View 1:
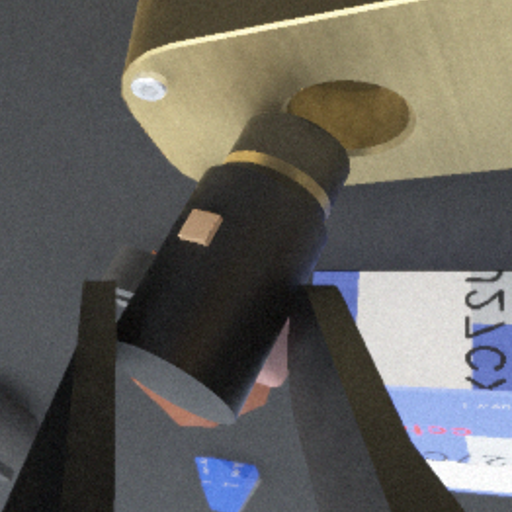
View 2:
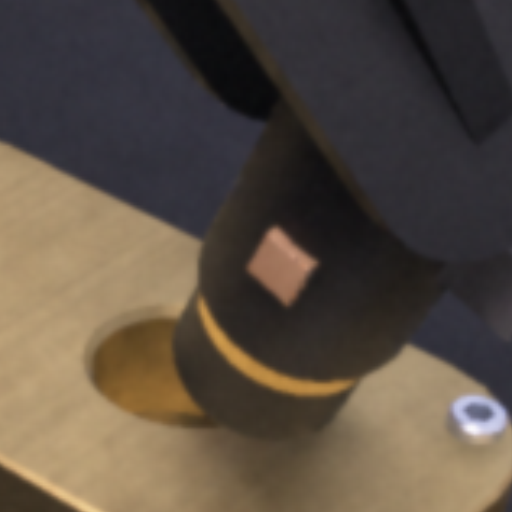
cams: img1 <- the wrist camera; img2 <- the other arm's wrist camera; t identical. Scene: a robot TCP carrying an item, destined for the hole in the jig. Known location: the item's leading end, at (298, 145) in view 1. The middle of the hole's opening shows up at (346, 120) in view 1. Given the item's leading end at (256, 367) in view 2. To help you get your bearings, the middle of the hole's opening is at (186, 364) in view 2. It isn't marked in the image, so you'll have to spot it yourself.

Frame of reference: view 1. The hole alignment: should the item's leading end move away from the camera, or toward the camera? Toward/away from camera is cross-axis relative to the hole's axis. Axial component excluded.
toward
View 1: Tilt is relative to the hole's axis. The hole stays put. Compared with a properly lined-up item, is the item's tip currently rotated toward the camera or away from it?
The tip is rotated 3° toward the camera.
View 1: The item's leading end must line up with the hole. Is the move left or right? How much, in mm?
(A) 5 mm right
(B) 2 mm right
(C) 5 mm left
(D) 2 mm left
A
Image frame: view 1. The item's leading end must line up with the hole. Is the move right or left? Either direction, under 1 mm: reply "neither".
right
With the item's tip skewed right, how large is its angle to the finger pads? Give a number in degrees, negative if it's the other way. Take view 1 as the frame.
29
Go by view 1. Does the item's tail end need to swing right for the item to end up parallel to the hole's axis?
yes
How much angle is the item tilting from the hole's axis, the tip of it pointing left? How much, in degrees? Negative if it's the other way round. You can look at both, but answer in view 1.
-20
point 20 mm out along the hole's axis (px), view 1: (336, 271)
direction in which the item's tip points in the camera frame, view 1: [0.50, -0.80, 0.34]
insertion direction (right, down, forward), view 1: [0.19, -0.85, 0.49]
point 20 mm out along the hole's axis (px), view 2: (225, 123)
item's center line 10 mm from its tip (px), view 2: (311, 281)
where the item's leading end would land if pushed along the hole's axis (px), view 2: (251, 394)
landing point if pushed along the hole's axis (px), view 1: (300, 129)
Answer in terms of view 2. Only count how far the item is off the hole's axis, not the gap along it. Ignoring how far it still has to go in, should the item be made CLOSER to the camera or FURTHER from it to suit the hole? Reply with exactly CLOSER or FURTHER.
FURTHER
